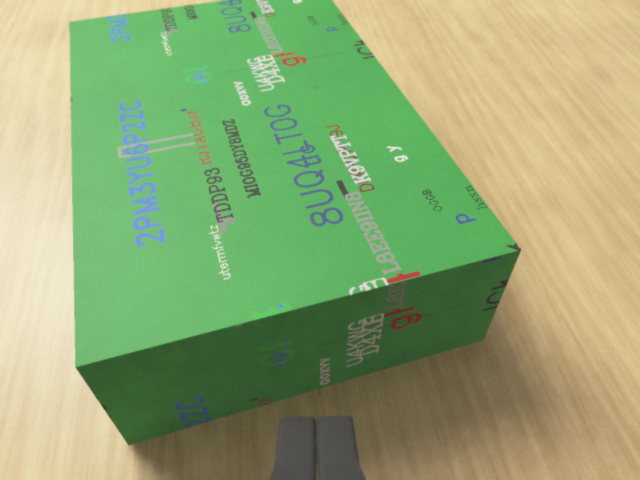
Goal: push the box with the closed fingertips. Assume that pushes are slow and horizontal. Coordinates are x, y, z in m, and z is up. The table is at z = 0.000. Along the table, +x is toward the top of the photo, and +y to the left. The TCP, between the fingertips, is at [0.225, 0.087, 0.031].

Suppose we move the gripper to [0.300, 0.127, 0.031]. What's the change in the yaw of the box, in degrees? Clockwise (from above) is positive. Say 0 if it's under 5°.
12

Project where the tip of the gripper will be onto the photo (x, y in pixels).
[210, 237]

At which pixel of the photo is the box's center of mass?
[249, 159]

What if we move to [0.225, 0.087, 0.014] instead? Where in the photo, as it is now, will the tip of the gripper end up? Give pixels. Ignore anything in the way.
[316, 455]

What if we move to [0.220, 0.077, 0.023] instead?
[350, 461]

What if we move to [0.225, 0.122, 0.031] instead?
[192, 434]

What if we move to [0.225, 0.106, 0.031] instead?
[247, 433]

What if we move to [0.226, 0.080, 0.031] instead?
[340, 429]

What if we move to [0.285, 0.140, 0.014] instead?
[178, 296]
